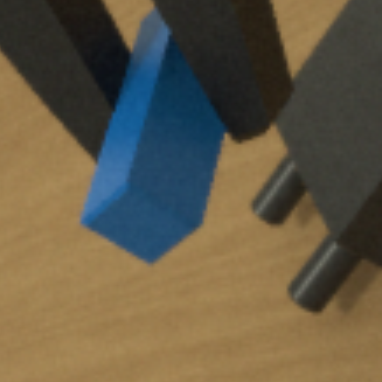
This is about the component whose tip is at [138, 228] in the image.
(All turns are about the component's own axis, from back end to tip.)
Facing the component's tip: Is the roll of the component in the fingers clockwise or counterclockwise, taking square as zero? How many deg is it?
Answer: counterclockwise, 20°
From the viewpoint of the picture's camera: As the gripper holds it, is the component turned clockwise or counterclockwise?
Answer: counterclockwise
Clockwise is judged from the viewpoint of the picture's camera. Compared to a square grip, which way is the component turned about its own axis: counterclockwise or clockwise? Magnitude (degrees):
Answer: counterclockwise, 20°
